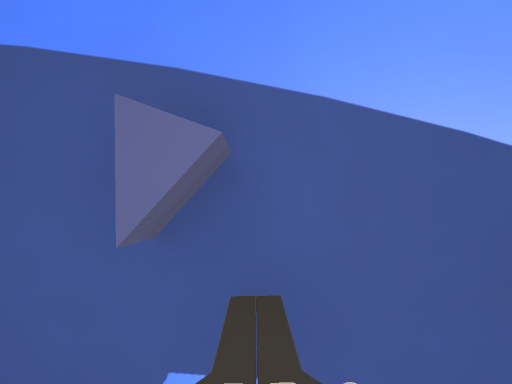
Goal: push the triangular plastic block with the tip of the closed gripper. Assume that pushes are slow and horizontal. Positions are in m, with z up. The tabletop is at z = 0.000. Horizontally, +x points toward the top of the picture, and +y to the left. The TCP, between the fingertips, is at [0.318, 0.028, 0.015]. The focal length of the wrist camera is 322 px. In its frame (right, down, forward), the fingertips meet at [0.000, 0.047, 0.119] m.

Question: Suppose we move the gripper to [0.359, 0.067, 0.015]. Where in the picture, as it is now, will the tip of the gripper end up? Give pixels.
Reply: [152, 206]

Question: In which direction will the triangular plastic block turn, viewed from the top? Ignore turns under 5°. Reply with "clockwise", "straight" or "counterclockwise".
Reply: clockwise

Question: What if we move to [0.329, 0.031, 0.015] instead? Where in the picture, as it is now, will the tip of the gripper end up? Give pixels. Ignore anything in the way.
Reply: [247, 289]

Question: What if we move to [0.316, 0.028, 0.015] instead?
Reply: [256, 323]

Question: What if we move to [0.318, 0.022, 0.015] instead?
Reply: [271, 318]

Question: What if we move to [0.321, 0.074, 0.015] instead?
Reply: [131, 311]

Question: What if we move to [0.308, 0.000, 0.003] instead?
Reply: [324, 334]

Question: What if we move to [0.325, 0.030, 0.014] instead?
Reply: [251, 298]
